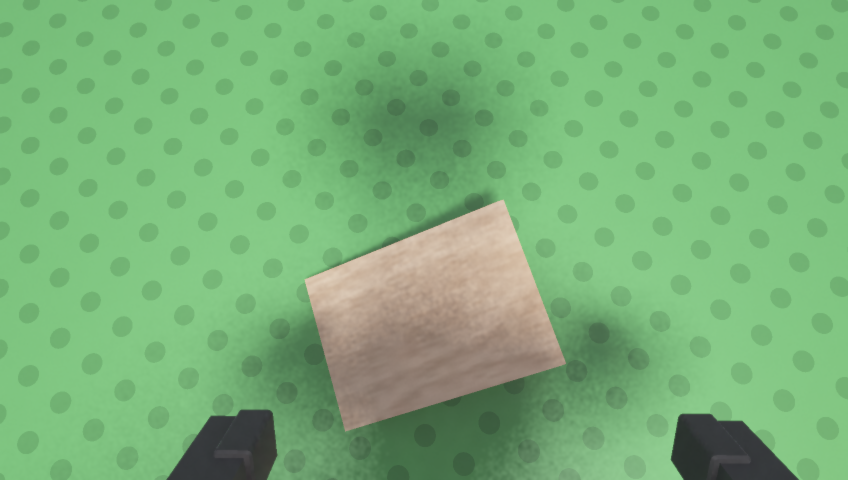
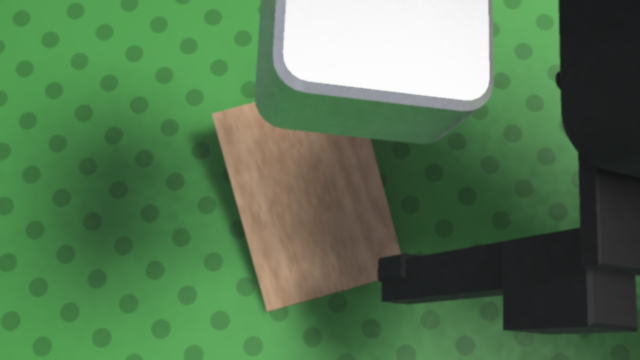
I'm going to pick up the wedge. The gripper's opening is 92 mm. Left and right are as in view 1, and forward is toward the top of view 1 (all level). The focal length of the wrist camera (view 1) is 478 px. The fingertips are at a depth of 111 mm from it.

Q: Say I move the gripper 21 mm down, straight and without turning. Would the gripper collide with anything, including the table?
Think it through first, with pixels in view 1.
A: Path of the gripper's tip: (473, 435) to (466, 422)
Height above the table: 70 mm to 49 mm
Nothing is in the way.
Answer: No.
